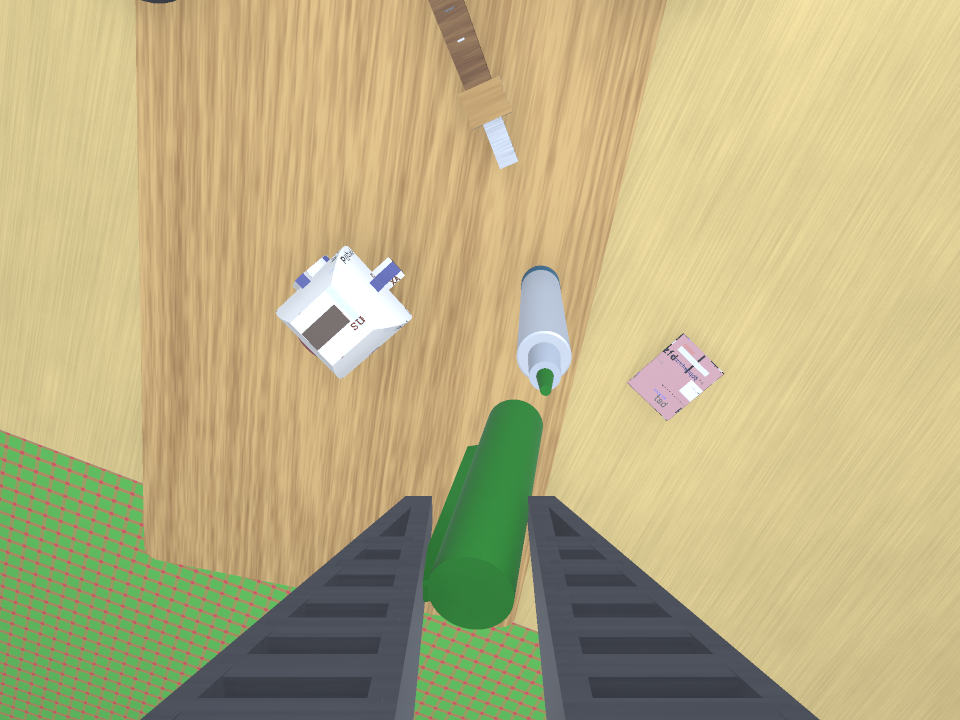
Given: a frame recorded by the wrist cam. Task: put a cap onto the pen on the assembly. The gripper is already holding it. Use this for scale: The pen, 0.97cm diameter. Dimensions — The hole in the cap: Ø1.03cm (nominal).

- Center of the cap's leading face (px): (515,424)
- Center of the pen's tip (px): (545,390)
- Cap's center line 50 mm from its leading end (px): (478,563)
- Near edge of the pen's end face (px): (545,385)
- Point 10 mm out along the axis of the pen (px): (546,406)
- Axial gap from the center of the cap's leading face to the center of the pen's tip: 23.0 mm
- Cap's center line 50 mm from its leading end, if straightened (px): (506,567)
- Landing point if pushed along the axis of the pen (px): (517,385)

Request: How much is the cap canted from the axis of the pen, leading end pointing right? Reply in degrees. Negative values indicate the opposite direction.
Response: 5

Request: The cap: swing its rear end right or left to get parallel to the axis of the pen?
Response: Right

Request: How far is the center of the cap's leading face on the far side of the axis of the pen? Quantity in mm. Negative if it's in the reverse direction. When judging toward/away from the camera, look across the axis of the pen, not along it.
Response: -1.3

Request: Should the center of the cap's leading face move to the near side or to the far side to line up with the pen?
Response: Far side

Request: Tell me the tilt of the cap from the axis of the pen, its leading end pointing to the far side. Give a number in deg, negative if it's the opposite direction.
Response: 1
